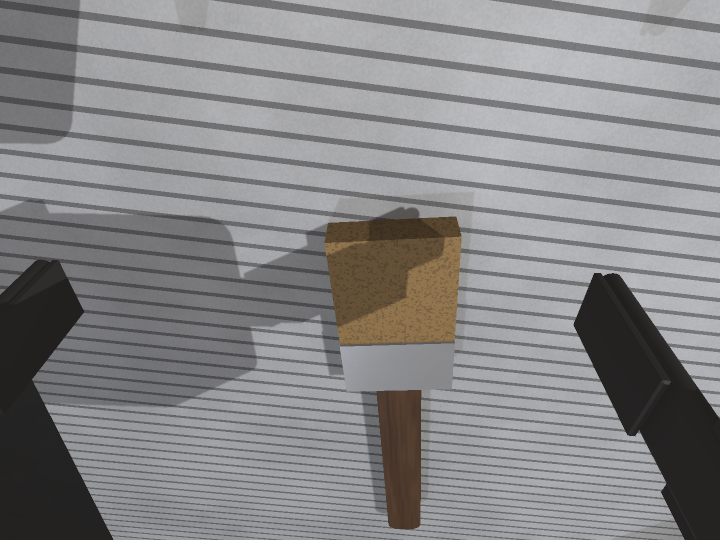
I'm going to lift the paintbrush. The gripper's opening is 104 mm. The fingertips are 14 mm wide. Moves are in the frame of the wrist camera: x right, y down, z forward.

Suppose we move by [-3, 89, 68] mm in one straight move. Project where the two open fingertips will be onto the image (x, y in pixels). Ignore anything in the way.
[186, 528] and [478, 539]

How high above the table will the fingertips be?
57 mm

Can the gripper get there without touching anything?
Yes
